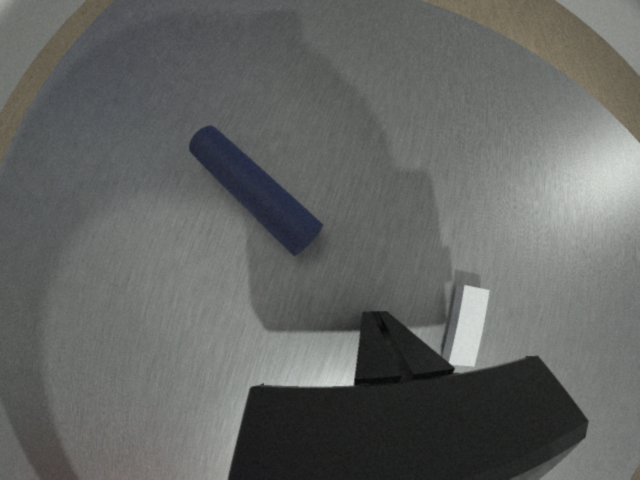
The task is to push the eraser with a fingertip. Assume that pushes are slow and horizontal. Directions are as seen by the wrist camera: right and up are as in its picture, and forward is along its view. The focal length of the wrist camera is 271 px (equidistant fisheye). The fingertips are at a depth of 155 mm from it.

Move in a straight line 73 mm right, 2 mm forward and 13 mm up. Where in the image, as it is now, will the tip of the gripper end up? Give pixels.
(477, 290)

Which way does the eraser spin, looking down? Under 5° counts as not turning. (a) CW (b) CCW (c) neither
a

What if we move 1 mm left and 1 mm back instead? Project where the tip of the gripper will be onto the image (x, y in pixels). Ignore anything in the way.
(372, 318)
